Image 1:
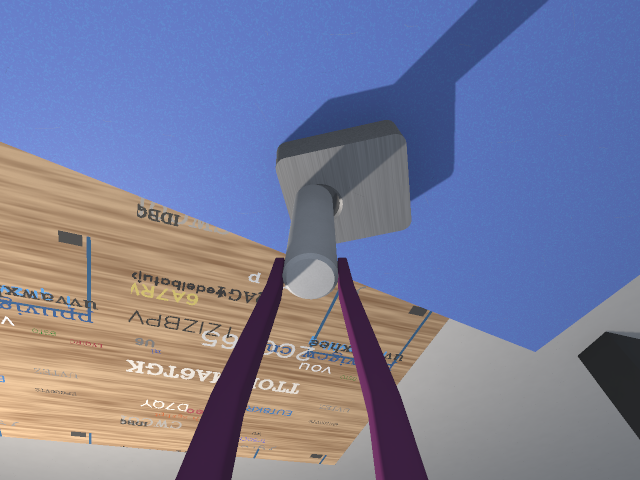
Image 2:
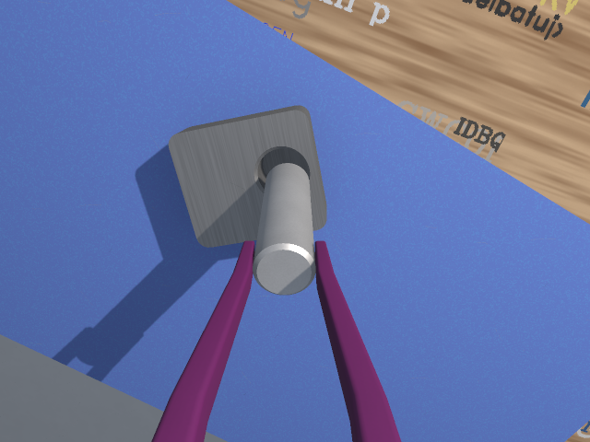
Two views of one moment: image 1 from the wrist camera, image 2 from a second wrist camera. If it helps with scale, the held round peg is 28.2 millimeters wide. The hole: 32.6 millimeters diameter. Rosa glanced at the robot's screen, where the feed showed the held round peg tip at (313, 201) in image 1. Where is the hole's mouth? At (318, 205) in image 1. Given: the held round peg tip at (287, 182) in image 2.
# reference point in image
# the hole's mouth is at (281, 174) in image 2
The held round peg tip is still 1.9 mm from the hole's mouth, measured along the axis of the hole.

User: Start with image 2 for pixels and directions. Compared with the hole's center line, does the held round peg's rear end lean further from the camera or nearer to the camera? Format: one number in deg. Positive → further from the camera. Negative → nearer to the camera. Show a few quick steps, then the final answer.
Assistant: If it were straight, the held round peg would be seen about 17° from end-on
It's seen about 23° from end-on
Its rear end leans 23 - 17 = 6° further from the camera, so its tip points nearer to the camera
=> 6
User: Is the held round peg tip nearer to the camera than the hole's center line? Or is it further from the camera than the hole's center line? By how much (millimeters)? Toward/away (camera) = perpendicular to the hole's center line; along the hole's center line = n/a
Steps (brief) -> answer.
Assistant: Image 2: tip at (287, 182), hole at (281, 174)
Image 1: tip at (313, 201), hole at (318, 205)
Let g be the gap along the axis, d the offset away from image 2's camera, and s the offset to the right in image 2
s ≈ 5.2 mm
In image 2 it looks 3.6 mm out along the axis: 0.27 g + 0.96 d - 0.03 s = 3.6
In image 1 it looks -3.5 mm out along the axis: 0.52 g - 0.78 d - 0.35 s = -3.5
Solving: g = 1.9 mm, d = 3.4 mm
=> 3.4 mm further
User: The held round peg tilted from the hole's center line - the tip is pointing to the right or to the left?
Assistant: left
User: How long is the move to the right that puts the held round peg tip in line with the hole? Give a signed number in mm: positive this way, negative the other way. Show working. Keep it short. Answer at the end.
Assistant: Tip at (287, 182), hole at (281, 174)
Gap along the axis ≈ 1.9 mm
Pushed straight in, it lands at (287, 181)
Its miss has a component of 8.0 px to the right
Scale that way ≈ 1.54 px/mm
Offset = 8.0 / 1.54 = 5.2 mm
=> -5.2
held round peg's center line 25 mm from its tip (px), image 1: (312, 215)
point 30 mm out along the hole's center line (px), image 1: (321, 228)
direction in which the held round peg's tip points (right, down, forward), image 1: [0.00, -0.48, 0.88]
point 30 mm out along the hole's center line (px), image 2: (277, 187)
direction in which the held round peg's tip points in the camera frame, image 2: [0.00, -0.48, 0.88]
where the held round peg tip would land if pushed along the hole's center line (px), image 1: (313, 200)
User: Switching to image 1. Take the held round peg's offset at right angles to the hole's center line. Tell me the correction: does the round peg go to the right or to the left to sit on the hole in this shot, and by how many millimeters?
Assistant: To the right, 3.4 millimeters
